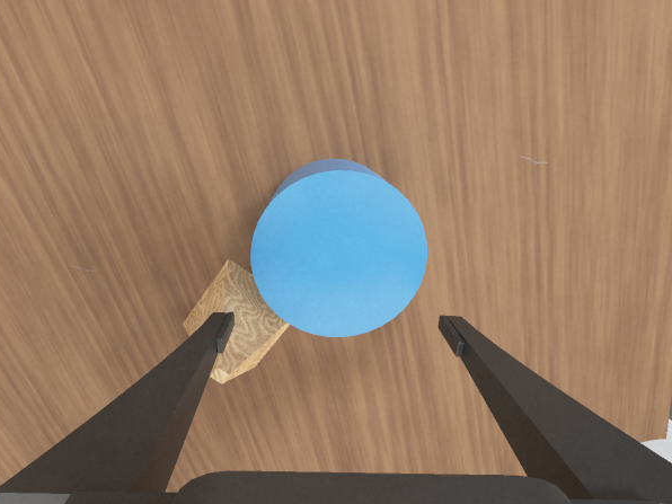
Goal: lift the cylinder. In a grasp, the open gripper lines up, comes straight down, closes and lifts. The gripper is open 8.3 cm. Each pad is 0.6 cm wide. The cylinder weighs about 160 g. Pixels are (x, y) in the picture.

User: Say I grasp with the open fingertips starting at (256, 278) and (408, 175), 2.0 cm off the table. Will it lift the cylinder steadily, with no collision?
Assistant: Yes.
